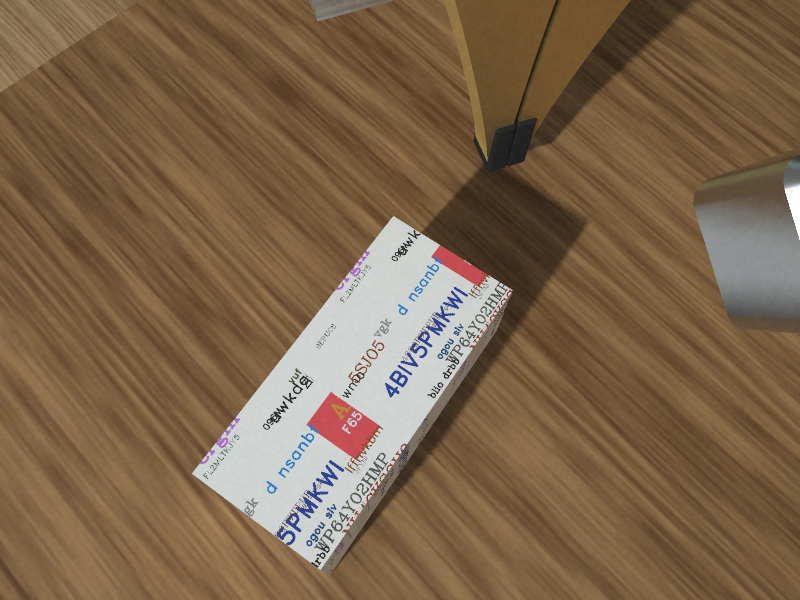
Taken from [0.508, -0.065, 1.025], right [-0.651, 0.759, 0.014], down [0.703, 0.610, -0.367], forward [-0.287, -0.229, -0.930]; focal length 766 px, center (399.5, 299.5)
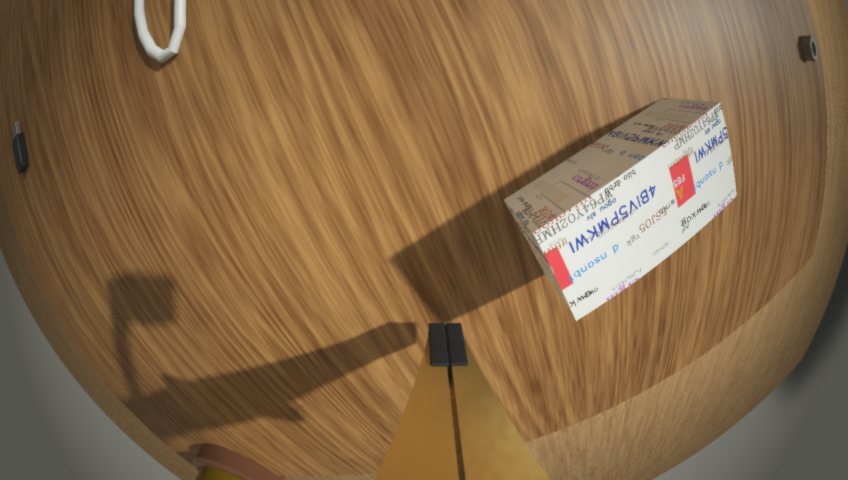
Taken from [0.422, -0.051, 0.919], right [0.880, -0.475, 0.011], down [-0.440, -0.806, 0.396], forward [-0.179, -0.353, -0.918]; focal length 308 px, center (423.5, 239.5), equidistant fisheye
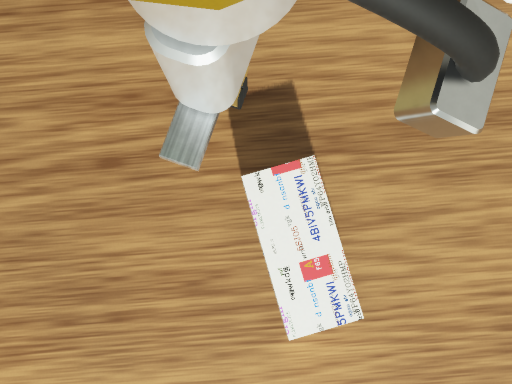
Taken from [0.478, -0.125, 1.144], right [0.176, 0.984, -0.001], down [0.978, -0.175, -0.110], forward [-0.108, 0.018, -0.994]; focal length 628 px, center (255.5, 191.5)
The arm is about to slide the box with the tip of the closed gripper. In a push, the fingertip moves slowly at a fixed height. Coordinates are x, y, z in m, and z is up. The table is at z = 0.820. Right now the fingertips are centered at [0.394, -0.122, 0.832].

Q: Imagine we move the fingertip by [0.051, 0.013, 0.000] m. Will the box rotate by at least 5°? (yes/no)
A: no

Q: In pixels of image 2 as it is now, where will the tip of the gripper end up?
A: [562, 246]

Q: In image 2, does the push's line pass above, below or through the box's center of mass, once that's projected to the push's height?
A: Through it
